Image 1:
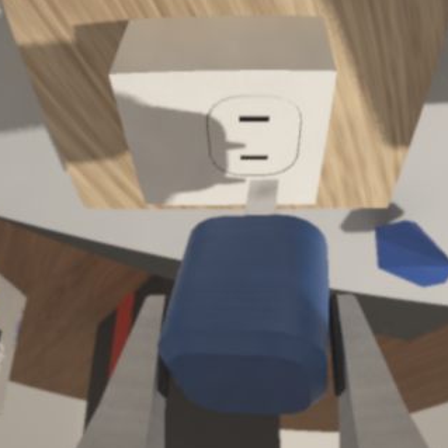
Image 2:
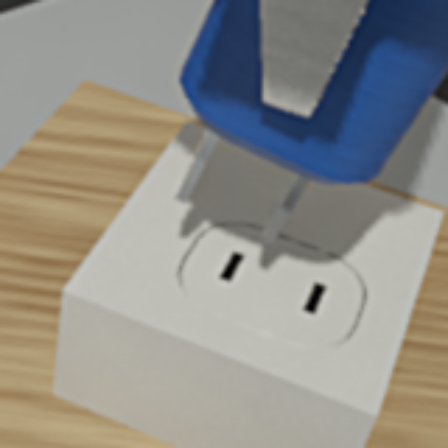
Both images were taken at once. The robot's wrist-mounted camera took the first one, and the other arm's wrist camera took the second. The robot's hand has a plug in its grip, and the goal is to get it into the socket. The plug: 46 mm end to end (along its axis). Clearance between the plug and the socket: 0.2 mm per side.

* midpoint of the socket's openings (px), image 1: (254, 139)
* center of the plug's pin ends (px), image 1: (268, 202)
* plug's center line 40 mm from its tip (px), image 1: (247, 358)
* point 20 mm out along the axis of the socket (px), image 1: (254, 209)
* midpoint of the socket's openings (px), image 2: (273, 282)
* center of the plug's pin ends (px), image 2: (225, 211)
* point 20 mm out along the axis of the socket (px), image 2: (305, 173)
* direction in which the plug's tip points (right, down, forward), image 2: [-0.37, 0.71, 0.60]
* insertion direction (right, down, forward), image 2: [-0.14, 0.73, 0.67]
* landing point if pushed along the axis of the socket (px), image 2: (211, 274)
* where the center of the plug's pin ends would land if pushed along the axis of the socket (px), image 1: (267, 163)
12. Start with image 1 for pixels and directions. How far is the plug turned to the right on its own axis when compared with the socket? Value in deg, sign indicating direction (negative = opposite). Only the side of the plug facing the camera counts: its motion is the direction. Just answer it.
-9
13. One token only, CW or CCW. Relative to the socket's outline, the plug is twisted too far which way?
CCW
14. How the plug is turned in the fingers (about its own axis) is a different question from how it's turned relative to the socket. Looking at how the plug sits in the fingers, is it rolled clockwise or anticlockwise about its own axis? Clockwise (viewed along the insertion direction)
anticlockwise
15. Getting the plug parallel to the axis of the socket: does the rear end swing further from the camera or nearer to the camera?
further
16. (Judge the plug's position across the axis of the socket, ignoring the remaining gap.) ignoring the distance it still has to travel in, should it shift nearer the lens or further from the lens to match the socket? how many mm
nearer the lens, 9 mm
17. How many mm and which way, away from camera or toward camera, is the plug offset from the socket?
9 mm away from the camera.
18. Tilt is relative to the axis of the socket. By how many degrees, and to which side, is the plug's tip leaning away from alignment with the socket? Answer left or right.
6 degrees, right
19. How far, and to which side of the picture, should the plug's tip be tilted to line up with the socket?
6° to the left
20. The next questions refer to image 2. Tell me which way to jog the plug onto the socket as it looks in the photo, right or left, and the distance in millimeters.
Right, 9 millimeters
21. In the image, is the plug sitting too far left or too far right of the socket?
Left
